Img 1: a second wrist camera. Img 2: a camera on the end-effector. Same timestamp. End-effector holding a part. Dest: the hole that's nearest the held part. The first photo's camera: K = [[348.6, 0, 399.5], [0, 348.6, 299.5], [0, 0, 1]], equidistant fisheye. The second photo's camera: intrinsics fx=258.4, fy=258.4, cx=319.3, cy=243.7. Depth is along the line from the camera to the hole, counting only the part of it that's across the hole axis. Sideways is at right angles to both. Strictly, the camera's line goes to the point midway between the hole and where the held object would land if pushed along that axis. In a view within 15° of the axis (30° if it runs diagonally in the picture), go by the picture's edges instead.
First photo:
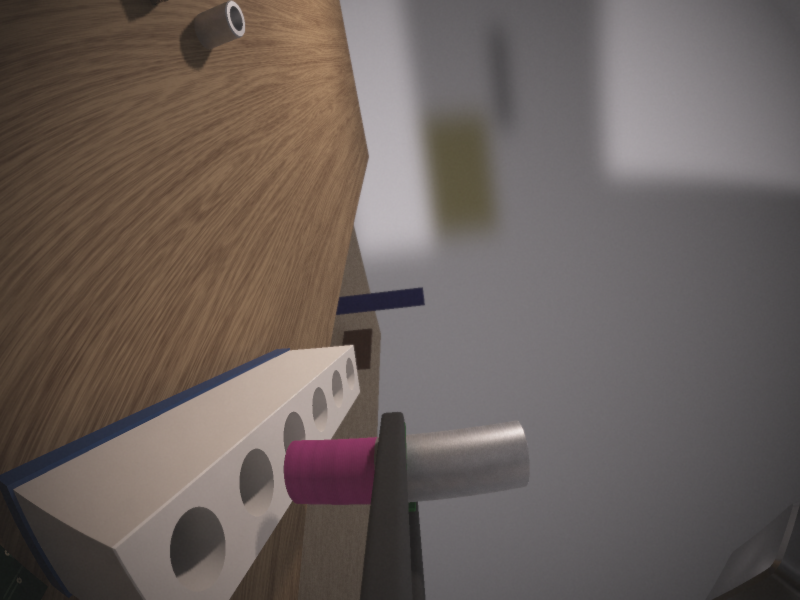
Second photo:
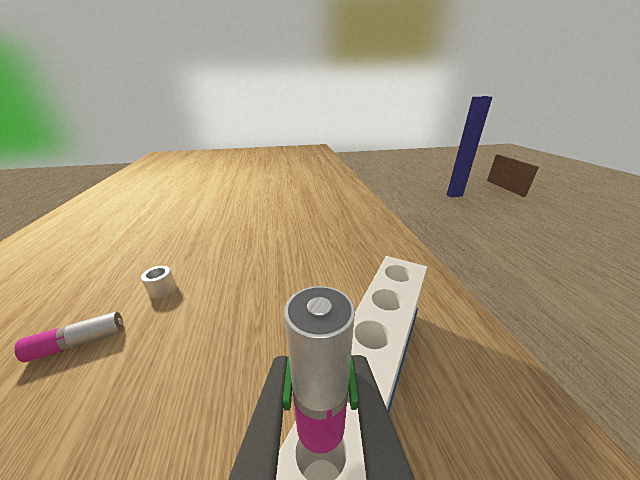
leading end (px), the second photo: (320, 425)
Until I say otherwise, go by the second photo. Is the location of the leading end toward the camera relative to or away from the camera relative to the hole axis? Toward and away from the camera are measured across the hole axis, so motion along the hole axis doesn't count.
away
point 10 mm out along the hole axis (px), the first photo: (285, 484)
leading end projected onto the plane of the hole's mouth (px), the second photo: (320, 438)
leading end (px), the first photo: (296, 472)
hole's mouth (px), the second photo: (321, 451)
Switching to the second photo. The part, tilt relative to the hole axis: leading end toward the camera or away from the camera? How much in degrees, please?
toward, 1.1°
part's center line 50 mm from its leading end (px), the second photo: (320, 351)
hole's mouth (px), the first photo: (258, 482)
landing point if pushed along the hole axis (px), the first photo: (261, 470)
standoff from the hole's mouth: 1.28 cm
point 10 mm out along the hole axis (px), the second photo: (320, 441)
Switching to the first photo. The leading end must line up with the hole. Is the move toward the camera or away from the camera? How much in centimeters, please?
toward, 0.25 cm
